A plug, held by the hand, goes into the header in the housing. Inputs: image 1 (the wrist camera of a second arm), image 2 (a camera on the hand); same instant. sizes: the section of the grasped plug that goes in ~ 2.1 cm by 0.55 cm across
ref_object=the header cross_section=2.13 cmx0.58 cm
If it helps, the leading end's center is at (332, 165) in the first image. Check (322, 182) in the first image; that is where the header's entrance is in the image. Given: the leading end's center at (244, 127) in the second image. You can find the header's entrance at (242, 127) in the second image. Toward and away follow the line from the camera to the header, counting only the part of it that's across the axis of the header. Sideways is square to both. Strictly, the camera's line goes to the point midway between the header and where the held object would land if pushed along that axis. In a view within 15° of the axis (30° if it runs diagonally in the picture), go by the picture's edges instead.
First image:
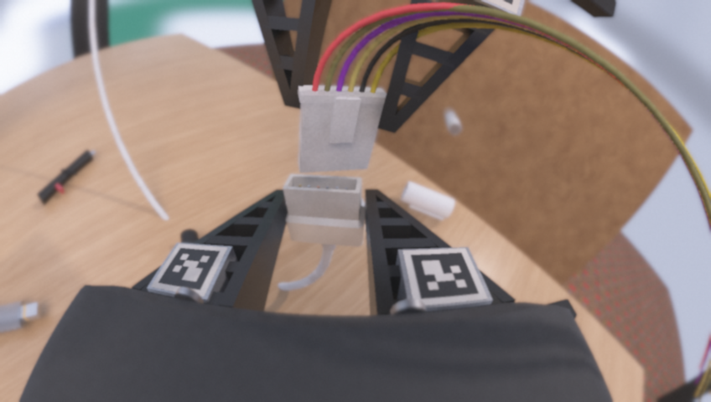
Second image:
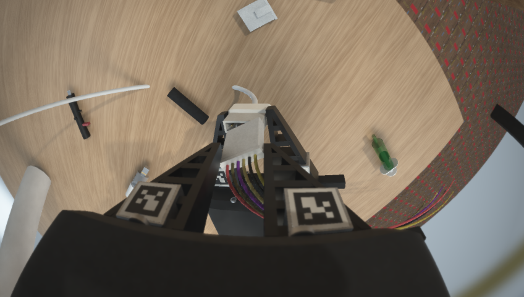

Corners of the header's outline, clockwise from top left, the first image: (292, 176), (357, 179), (355, 190), (287, 186)
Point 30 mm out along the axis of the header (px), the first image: (313, 87)
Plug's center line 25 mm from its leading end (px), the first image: (344, 90)
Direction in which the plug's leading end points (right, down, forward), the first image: [-0.16, 0.67, 0.73]
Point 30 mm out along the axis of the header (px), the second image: (224, 159)
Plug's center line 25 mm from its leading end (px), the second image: (240, 160)
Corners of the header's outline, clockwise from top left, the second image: (225, 122), (260, 123), (260, 132), (226, 131)
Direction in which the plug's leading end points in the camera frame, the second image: [0.02, -0.68, 0.74]
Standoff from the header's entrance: 4.8 mm
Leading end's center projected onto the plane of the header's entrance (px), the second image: (247, 123)
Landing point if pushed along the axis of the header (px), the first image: (333, 178)

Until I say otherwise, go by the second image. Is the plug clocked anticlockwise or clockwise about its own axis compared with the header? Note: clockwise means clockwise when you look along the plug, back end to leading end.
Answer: Anticlockwise

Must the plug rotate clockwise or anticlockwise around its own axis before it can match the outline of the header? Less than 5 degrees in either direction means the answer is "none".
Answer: Clockwise

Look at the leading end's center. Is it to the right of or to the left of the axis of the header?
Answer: Right

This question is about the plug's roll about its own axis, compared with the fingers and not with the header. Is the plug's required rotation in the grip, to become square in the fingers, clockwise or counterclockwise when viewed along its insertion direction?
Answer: Clockwise

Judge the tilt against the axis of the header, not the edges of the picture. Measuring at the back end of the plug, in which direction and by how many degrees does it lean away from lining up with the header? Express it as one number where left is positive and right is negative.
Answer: -13°

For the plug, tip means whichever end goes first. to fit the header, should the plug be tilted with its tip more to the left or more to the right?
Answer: right

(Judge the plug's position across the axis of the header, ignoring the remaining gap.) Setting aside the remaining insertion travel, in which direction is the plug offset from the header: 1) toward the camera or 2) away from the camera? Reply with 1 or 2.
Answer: 1

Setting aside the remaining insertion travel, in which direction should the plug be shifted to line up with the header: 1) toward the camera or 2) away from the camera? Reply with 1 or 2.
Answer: 2
